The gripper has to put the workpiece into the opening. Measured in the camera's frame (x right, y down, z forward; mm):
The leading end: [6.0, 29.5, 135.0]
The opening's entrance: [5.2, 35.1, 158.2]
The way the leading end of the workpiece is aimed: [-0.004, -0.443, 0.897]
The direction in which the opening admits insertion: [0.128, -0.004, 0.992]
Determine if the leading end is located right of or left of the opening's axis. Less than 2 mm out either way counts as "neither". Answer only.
Right
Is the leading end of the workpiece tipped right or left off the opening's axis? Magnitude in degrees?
Left, 7 degrees
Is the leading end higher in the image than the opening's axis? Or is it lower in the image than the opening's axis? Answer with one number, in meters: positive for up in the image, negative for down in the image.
0.0057
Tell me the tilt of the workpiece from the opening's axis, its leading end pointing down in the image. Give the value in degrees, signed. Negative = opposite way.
-26
